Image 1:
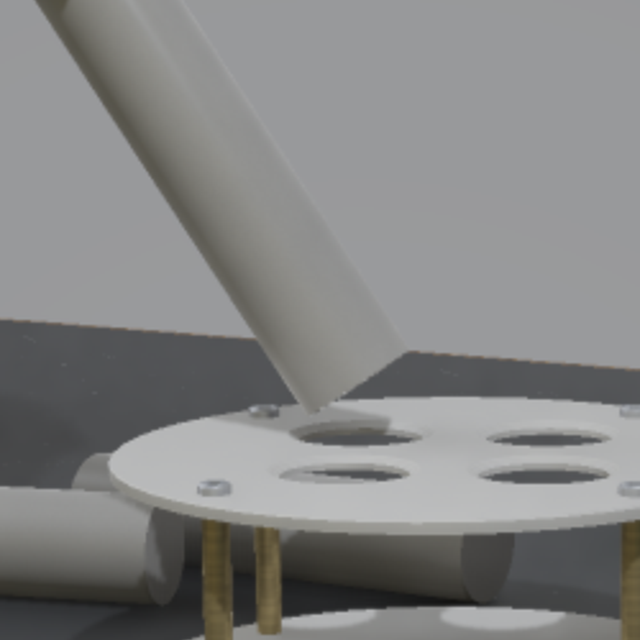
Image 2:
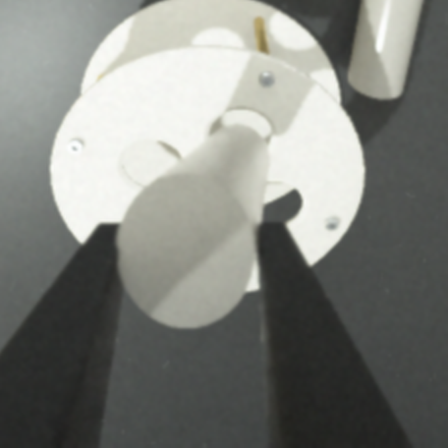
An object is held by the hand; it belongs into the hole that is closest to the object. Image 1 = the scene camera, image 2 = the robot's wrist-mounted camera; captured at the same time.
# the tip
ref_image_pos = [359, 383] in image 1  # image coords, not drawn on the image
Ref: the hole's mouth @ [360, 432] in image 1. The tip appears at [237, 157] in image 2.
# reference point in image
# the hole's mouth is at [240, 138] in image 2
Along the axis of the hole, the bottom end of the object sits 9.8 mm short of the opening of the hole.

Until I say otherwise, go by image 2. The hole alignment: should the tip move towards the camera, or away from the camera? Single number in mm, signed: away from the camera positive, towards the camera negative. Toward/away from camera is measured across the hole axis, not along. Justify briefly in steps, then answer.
Image 2: tip at [237, 157], hole at [240, 138]
Image 1: tip at [359, 383], hole at [360, 432]
Let g be the gap along the axis, d the offset away from image 2's camera, and s the offset to the right in image 2
s ≈ -1.4 mm
In image 2 it looks 6.6 mm out along the axis: 0.64 g + 0.77 d = 6.6
In image 1 it looks 9.3 mm out along the axis: 0.98 g - 0.08 d + 0.16 s = 9.3
Solving: g = 9.8 mm, d = 0.5 mm
=> -0.5

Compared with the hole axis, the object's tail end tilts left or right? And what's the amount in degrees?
5 deg left

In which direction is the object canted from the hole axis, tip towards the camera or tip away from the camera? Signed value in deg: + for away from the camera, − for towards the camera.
34
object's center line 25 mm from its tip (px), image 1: [287, 273]
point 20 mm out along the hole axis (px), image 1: [359, 329]
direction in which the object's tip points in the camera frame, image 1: [0.55, 0.83, 0.08]
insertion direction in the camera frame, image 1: [0.01, 0.96, 0.28]
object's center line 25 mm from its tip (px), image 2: [230, 169]
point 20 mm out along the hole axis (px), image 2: [242, 177]
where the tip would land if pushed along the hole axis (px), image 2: [236, 139]
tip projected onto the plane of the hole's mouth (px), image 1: [360, 434]

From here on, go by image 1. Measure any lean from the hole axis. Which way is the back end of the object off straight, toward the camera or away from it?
Away from the camera, by 10°.

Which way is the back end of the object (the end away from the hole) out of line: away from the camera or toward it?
Away from the camera
